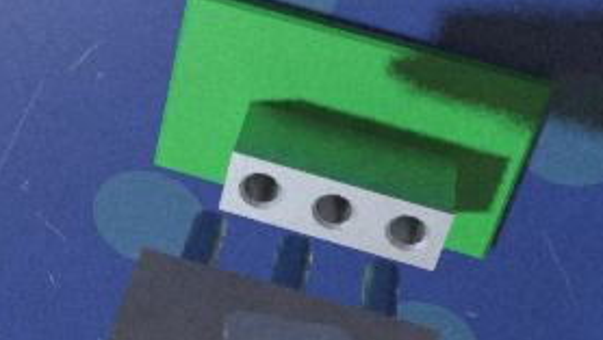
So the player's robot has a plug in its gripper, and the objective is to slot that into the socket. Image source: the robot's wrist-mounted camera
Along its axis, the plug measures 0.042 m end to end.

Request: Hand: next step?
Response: Move the plug 4.3 mm right and 11.9 mm farther from the camera. Then guide it straight in.
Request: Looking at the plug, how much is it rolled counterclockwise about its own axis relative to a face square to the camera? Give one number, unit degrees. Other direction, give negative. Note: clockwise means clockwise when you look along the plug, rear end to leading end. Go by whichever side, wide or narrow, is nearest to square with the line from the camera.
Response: -3.1
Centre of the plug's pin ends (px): (295, 248)
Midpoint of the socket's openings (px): (333, 212)
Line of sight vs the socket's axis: 38.0 deg
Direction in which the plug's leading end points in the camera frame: [0.18, -0.47, 0.87]
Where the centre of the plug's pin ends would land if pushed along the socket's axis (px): (320, 145)
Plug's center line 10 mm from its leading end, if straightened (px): (283, 298)
